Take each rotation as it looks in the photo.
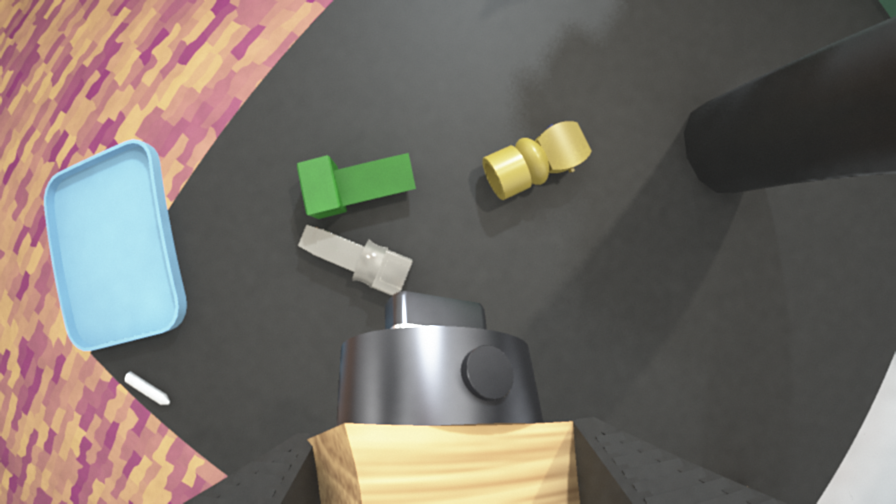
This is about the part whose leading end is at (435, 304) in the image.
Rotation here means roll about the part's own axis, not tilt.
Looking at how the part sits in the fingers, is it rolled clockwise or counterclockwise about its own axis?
Clockwise
